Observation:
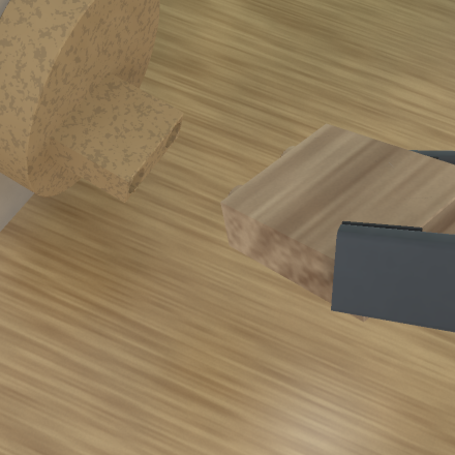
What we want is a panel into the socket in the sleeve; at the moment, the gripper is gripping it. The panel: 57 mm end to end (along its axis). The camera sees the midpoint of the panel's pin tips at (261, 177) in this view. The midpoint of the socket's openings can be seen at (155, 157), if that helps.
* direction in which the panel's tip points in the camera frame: [-0.56, -0.46, 0.69]
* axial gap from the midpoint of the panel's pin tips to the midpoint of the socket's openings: 34.8 mm
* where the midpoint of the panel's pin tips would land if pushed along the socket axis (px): (170, 127)
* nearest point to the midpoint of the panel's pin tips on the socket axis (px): (244, 207)

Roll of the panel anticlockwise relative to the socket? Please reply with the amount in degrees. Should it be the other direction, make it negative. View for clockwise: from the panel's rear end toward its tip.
0

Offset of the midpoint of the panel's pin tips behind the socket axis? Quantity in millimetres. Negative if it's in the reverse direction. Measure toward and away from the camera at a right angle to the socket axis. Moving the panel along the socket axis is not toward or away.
-0.8

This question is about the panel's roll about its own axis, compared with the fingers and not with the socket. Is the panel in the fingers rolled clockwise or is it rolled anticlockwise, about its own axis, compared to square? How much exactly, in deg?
anticlockwise, 21 degrees

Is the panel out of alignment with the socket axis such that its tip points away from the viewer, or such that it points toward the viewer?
away

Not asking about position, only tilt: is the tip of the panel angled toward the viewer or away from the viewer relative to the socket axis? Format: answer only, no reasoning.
away

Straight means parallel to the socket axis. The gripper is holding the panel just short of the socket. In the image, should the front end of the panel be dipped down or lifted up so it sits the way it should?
up

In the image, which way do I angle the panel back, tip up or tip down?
Tip up
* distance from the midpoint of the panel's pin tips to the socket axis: 11.1 mm
